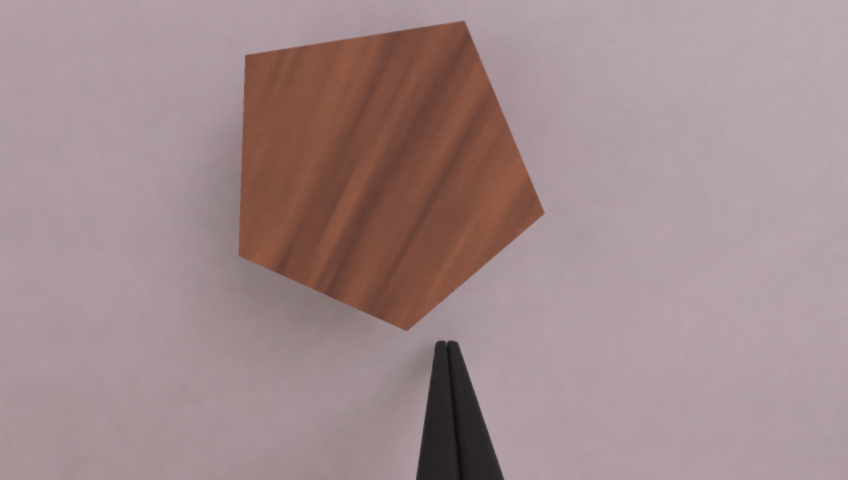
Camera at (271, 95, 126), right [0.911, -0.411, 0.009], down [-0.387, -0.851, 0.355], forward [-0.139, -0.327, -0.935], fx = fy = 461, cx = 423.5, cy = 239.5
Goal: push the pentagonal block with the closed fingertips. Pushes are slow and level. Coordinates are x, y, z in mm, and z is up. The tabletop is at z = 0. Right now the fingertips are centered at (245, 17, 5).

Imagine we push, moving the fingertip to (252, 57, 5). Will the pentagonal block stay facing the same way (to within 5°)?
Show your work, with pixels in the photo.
The push goes from (446, 347) to (412, 227).
In the photo, it goes mostly up.
The center of mass is at (386, 168). Projected to the push's height, it's at (389, 158).
The push's line passes through the center of mass.
Pushing up, through the center of mass, slides it with almost no turn.
Answer: Yes.
